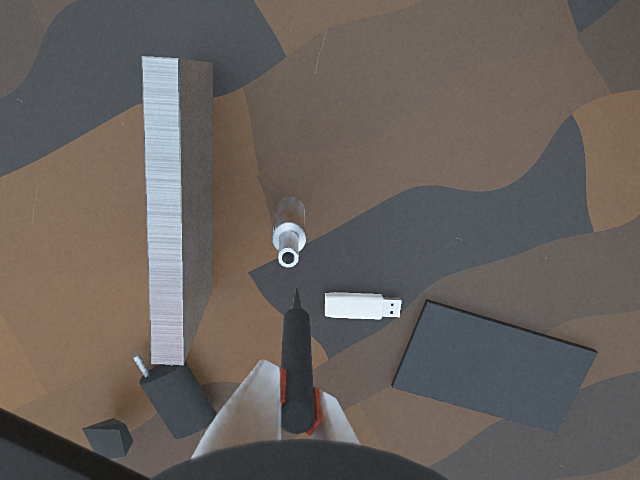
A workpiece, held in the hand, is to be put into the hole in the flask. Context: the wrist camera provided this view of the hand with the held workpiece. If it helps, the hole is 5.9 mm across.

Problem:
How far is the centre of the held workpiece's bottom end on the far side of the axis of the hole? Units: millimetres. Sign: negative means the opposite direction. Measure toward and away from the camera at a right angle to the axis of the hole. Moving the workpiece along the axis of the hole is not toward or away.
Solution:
+1.2

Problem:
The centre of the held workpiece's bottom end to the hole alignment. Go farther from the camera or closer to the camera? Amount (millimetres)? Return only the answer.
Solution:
closer, 1.2 mm

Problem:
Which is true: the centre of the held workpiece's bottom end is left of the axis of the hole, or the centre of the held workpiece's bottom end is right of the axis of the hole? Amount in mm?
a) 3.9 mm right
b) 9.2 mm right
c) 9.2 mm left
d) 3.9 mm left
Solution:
a

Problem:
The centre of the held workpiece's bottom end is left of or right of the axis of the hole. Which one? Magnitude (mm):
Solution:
right, 3.9 mm
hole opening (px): x=288, y=258
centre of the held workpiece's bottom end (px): x=296, y=289
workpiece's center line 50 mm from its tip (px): x=296, y=348
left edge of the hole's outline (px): x=281, y=257
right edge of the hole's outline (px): x=294, y=258
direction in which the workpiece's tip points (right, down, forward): [-0.03, -0.30, 0.95]
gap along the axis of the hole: 35.7 mm
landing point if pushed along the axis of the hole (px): x=296, y=260
